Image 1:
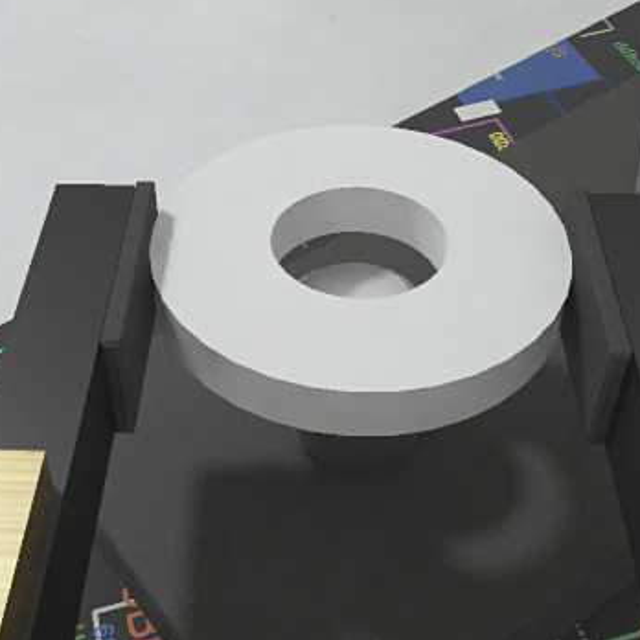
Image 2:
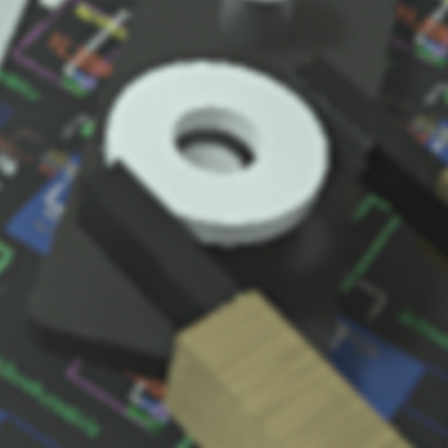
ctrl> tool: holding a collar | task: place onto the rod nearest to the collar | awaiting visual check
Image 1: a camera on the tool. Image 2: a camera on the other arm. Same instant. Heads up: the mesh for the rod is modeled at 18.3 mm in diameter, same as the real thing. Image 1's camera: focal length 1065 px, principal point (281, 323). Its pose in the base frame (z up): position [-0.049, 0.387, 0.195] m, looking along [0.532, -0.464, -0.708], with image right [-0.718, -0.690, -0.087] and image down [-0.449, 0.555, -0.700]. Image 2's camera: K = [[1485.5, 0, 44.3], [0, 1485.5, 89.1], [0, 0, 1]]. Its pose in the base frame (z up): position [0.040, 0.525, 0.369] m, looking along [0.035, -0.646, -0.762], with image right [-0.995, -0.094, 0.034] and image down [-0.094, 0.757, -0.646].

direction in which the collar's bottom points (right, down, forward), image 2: [-0.07, 0.70, 0.71]

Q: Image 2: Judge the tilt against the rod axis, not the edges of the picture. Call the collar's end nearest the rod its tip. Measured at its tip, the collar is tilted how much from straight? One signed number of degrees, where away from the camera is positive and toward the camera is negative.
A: -5°

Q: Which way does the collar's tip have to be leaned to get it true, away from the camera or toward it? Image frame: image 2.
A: Away
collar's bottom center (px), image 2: (212, 160)

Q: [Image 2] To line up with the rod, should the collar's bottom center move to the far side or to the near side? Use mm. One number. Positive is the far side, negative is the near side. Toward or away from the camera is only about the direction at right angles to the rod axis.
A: -1

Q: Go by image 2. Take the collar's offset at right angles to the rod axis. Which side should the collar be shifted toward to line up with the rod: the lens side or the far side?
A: the lens side
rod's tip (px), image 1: (350, 304)
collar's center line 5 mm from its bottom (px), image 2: (216, 145)
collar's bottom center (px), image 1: (356, 284)
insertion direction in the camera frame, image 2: [-0.03, 0.65, 0.76]
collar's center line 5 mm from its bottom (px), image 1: (358, 252)

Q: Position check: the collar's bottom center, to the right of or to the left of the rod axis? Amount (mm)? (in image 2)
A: 1 mm right
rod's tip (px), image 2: (207, 171)
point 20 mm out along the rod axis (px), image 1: (342, 172)

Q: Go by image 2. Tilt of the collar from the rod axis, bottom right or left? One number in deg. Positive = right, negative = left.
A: -1
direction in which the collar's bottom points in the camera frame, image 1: [0.01, 0.73, 0.68]
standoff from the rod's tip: 3 mm
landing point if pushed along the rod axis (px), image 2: (210, 169)
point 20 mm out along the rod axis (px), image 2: (218, 114)
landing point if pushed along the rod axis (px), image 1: (357, 304)

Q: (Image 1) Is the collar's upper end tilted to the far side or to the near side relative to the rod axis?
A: far side

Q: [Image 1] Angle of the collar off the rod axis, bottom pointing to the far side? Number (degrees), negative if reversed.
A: -2
